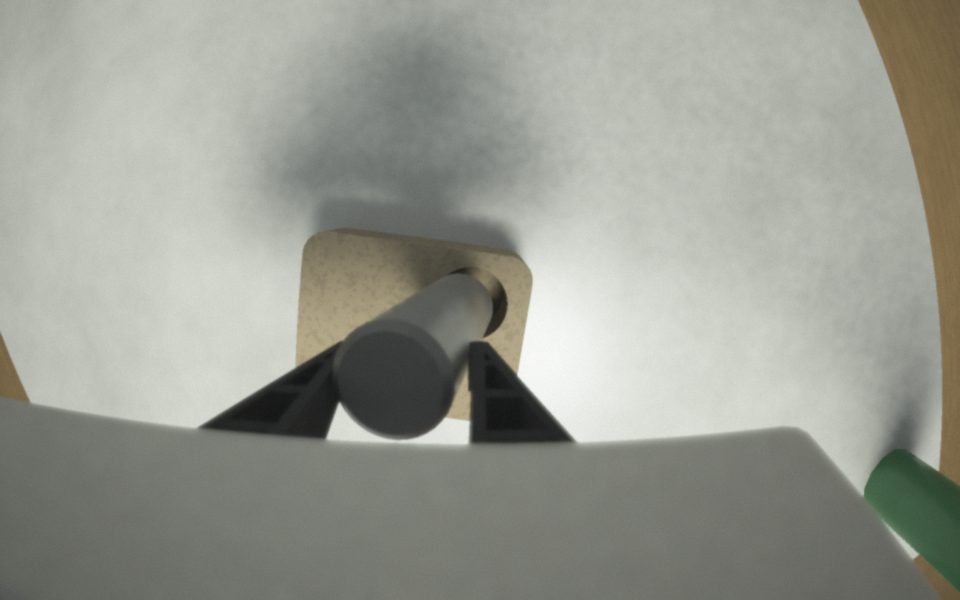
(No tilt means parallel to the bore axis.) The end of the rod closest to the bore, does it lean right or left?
It leans right.
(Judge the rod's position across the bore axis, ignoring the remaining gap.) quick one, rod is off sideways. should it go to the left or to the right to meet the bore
to the right
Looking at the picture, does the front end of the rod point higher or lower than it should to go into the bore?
lower
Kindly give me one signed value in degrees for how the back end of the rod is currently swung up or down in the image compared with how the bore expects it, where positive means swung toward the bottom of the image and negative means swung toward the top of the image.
-2.3°
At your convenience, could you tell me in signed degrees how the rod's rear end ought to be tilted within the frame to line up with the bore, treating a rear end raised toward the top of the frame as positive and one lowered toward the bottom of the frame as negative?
-2.3°
